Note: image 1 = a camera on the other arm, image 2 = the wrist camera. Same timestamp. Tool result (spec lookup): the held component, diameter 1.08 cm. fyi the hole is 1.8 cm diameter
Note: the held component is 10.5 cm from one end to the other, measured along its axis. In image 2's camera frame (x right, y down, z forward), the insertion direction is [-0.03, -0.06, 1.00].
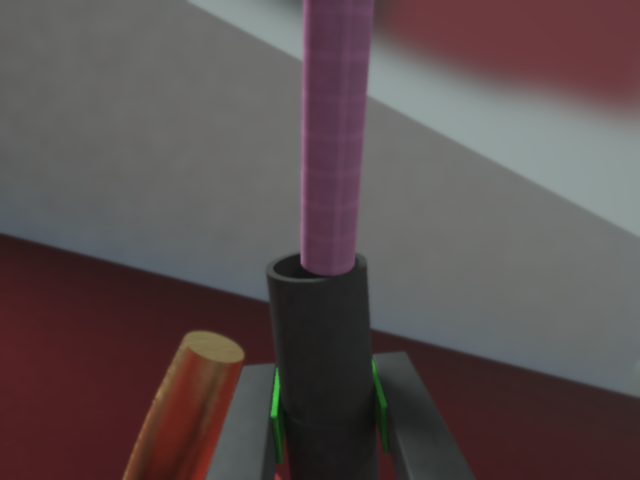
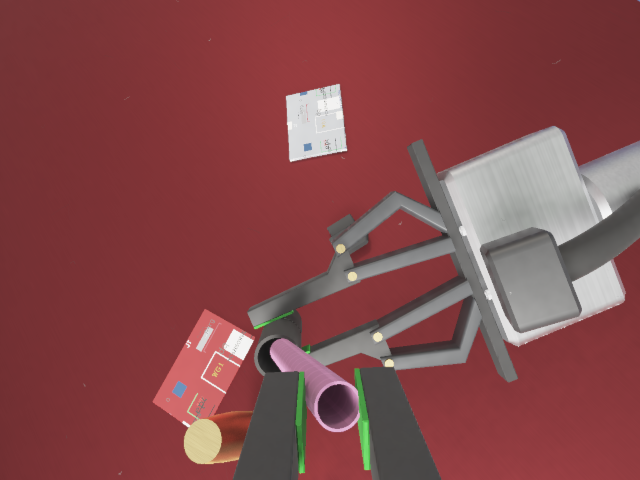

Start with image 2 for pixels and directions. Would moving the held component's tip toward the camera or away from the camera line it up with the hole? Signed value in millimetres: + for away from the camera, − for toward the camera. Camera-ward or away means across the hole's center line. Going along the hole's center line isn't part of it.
+4

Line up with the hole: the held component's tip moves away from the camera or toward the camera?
Away

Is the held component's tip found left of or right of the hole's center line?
Right

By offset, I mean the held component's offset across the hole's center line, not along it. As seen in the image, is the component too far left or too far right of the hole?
Too far right

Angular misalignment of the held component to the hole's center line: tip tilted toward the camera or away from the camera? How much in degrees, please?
Away, 11.8 deg

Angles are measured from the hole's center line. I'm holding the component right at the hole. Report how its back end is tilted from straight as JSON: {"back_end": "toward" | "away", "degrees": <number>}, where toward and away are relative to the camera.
{"back_end": "toward", "degrees": 11.8}

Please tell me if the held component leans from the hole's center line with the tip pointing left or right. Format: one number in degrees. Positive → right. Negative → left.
-7.5

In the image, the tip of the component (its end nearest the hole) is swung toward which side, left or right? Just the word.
left

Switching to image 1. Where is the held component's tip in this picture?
(327, 261)

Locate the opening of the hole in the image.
(316, 263)

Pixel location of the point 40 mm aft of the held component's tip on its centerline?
(336, 45)

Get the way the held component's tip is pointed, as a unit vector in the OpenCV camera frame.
[-0.03, 0.88, 0.47]

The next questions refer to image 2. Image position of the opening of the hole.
(277, 357)

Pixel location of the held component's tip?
(282, 350)

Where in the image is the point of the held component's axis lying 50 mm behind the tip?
(299, 368)

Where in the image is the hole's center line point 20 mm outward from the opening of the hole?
(274, 373)

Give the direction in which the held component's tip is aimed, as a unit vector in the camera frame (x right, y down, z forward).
[-0.20, 0.12, 0.97]

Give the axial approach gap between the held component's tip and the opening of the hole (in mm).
1 mm

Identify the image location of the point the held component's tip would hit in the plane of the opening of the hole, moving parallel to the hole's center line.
(282, 350)

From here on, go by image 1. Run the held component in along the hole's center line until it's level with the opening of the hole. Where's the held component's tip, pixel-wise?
(328, 267)

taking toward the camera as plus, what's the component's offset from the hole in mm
+3 mm

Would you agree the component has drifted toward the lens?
Yes

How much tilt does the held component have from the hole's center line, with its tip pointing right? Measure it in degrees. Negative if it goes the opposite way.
-5.9
